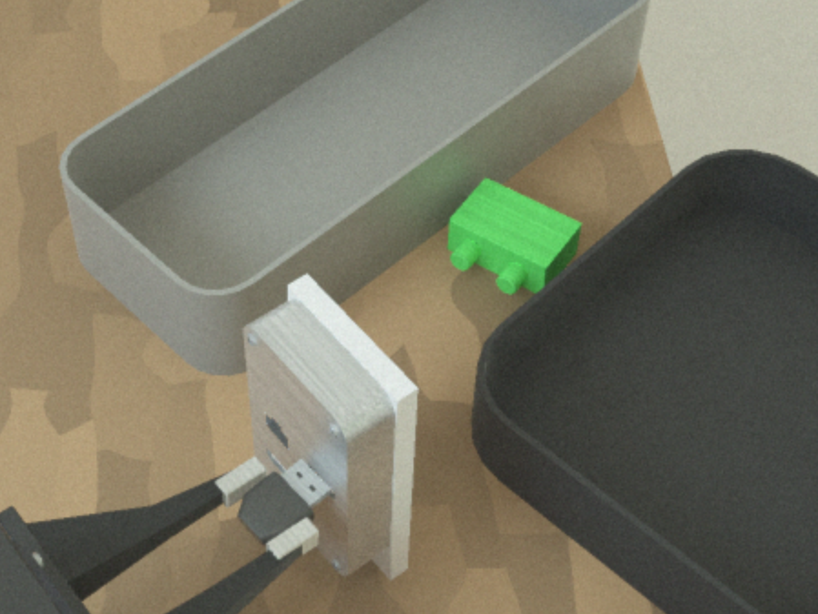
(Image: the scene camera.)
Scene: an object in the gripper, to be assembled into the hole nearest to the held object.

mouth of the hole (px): (321, 482)
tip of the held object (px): (317, 476)
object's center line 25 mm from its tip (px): (254, 526)
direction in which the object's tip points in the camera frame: [0.77, -0.58, 0.26]
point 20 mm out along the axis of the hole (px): (269, 516)
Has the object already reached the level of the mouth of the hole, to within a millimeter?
yes
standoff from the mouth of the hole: 1 mm
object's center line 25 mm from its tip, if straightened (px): (250, 518)
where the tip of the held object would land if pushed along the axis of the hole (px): (318, 475)
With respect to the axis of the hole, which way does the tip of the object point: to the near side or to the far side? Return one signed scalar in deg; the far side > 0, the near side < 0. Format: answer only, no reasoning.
-4
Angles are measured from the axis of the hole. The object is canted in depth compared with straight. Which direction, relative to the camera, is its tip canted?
Toward the camera
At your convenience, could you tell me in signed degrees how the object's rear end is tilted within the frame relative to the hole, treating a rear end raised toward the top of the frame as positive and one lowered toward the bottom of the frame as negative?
-6°
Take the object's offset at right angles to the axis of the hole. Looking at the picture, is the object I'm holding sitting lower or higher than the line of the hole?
higher
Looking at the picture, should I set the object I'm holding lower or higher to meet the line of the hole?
lower
